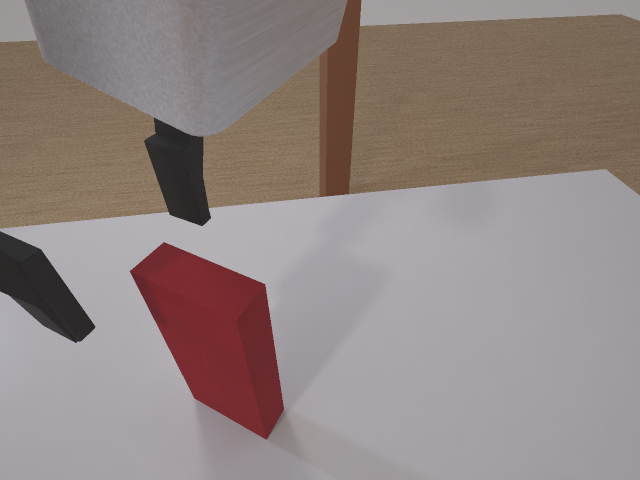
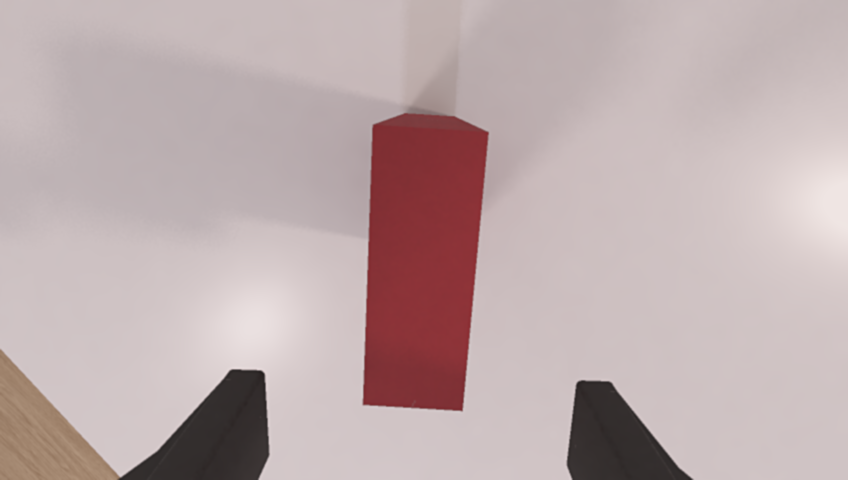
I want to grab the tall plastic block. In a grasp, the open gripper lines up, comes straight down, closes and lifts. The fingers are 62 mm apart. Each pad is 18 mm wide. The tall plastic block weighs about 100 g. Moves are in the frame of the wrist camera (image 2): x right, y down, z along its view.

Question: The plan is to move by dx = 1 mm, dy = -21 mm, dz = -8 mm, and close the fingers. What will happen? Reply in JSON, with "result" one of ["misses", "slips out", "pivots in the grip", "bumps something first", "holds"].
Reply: {"result": "holds"}

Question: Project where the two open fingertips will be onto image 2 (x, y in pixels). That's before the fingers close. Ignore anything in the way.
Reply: (261, 320) and (589, 331)

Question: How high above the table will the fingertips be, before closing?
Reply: 112 mm

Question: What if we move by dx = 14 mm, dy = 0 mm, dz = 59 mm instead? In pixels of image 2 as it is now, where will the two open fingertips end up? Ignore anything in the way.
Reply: (369, 351) and (562, 357)
